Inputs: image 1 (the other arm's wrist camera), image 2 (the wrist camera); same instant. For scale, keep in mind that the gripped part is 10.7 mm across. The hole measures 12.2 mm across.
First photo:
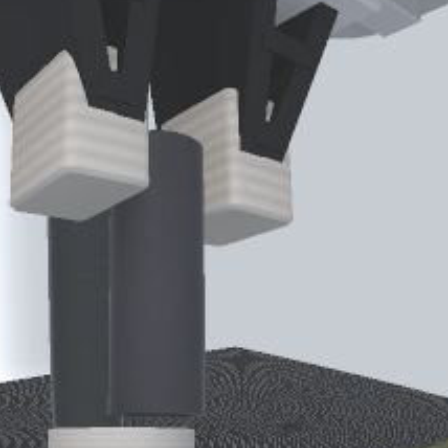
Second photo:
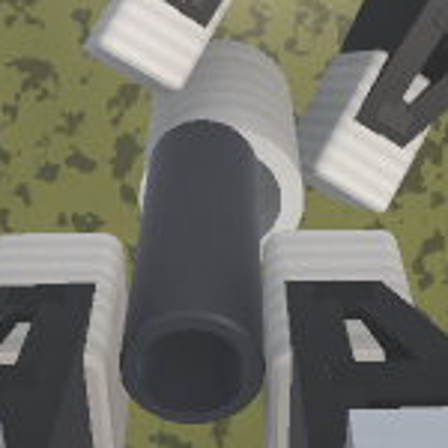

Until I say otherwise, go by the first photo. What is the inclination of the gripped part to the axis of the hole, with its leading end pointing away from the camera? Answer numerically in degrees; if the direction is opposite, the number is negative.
0
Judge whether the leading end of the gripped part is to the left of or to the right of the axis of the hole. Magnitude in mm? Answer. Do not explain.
3.9 mm right
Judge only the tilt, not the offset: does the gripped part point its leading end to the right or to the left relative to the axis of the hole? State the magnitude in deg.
0°
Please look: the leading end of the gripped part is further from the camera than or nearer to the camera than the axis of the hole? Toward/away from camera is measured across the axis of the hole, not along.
nearer
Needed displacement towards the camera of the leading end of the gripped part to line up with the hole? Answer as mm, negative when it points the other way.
-2.8
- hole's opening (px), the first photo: [121, 429]
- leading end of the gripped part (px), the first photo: [156, 415]
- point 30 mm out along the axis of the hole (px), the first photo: [122, 179]
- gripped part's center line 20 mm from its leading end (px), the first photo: [157, 239]
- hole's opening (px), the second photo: [221, 201]
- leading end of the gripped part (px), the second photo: [203, 169]
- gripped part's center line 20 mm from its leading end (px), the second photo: [196, 283]
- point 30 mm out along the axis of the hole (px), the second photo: [219, 393]
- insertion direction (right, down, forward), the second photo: [0.01, -0.50, 0.87]
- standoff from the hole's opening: 1.5 mm
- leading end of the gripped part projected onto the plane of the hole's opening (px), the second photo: [203, 162]
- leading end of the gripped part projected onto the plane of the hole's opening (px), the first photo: [156, 428]
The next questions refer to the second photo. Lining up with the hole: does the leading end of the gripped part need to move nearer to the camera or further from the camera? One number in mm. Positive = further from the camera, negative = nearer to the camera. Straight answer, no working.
+4.5
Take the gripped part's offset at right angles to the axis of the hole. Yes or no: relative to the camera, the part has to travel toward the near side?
No
